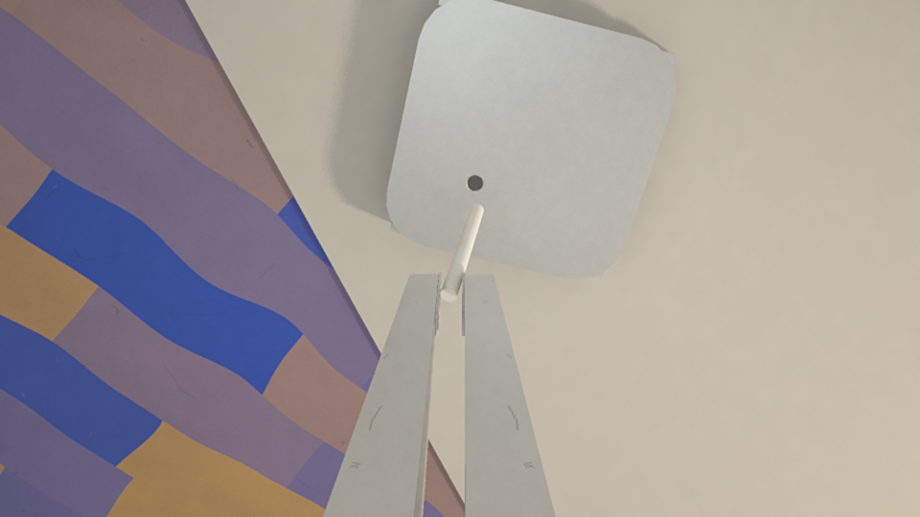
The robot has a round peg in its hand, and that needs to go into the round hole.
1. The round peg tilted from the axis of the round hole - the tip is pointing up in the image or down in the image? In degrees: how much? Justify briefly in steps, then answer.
Tip at (476, 209)
30 mm back along its center line: (453, 278)
If it were straight, that would be at (478, 247)
The difference has a component of 34.5 px down in the image
At about 3.9 px/mm, that's 34.5 / 3.9 = 8.8 mm
Its back end leans asin(8.8 / 30) = 17° that way, so its tip points up in the image
So: up, 17 degrees
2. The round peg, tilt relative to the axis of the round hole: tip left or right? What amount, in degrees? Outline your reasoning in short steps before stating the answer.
Tip at (476, 209)
30 mm back along its center line: (453, 278)
If it were straight, that would be at (478, 247)
The difference has a component of 24.2 px left
At about 4.2 px/mm, that's 24.2 / 4.2 = 5.8 mm
Its back end leans asin(5.8 / 30) = 11° that way, so its tip points right
So: right, 11 degrees
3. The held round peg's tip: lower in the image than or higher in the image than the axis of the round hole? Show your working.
Tip at (476, 209), round hole at (474, 183)
Gap along the axis ≈ 36.8 mm
Pushed straight in, it lands at (474, 175)
Its miss has a component of 7.5 px up in the image
Scale that way ≈ 3.02 px/mm
Offset = 7.5 / 3.02 = 2.5 mm
So: higher
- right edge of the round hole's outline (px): (482, 183)
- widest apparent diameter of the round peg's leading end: 15 px
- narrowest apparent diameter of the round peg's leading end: 12 px
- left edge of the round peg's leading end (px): (469, 208)
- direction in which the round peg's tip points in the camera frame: [0.19, -0.61, 0.77]
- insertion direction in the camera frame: [0.00, -0.36, 0.93]
